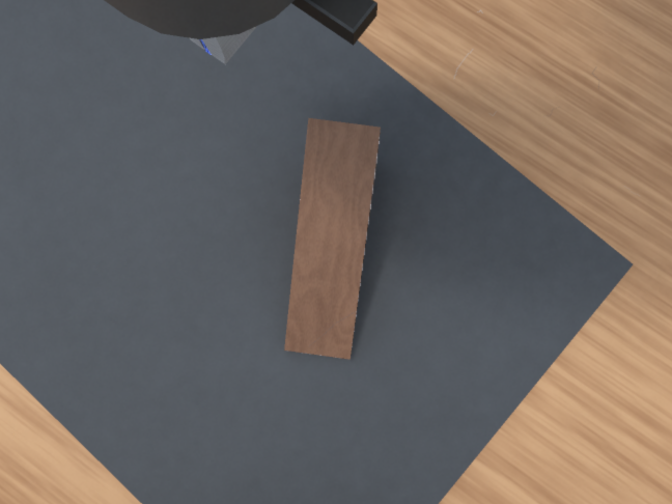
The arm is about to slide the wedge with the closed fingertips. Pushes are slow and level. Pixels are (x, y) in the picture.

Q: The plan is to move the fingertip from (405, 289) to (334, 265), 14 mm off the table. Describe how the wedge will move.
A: It slides, and turns clockwise by about 25° (seen from above).
